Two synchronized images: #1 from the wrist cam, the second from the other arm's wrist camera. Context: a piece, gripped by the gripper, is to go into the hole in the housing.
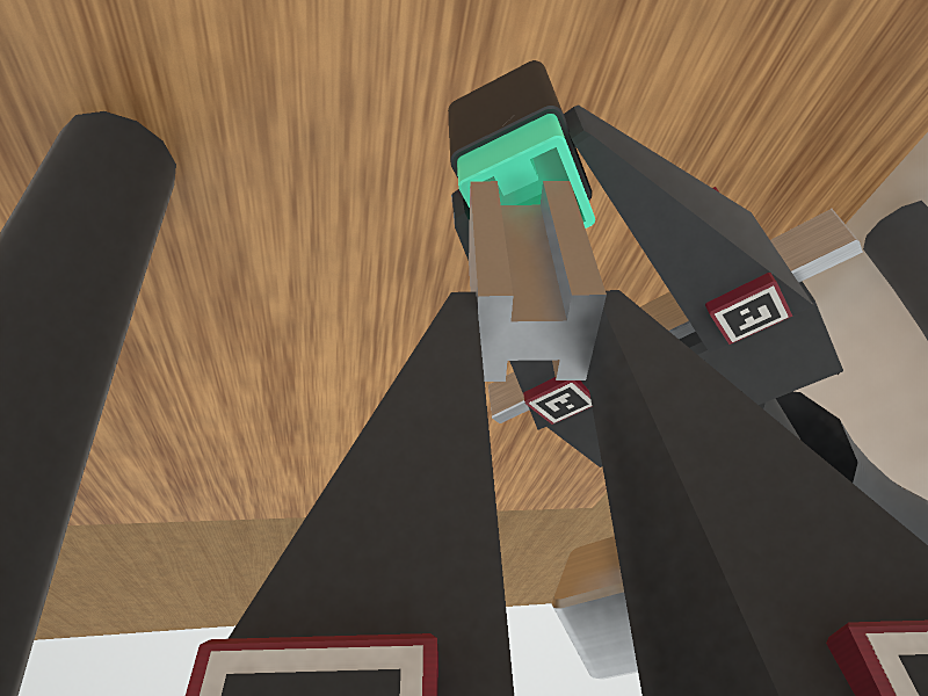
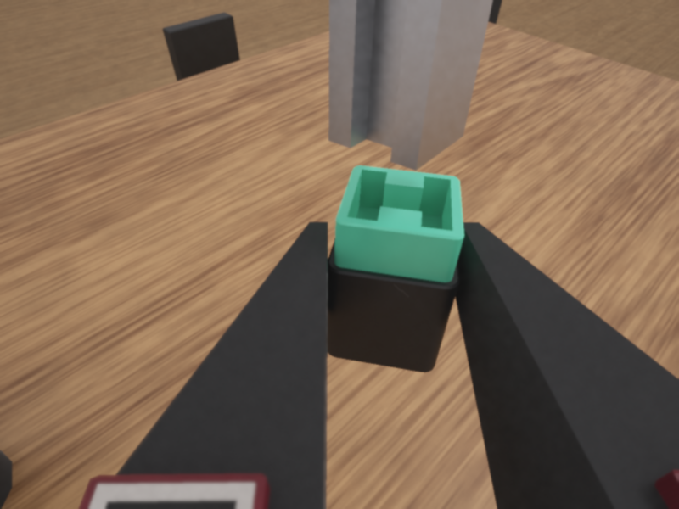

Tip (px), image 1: [516, 224]
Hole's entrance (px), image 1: [529, 205]
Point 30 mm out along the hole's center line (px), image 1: [549, 292]
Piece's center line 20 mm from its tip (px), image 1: [526, 286]
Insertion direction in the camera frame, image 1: [-0.04, -0.71, 0.70]
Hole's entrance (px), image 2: [402, 196]
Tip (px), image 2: [397, 138]
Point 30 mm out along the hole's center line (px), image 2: [426, 35]
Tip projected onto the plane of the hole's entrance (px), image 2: [391, 186]
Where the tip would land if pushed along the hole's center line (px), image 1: [511, 196]
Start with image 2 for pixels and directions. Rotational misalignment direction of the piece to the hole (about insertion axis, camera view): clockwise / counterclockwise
clockwise
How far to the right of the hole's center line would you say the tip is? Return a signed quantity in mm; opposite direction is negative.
-2.7
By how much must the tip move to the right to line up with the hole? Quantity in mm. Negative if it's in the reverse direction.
+2.7
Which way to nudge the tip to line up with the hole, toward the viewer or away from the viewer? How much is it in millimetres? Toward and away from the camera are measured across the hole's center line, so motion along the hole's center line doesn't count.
3.8 mm toward
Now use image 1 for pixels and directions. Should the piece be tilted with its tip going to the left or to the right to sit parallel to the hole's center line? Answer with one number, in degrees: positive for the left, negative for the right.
+0.7
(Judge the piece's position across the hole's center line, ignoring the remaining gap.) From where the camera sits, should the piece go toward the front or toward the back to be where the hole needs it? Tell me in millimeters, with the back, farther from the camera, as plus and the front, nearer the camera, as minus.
+3.1 mm
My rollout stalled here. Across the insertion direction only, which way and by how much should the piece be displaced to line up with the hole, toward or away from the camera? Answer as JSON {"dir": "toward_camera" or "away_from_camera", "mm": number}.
{"dir": "away_from_camera", "mm": 3.1}
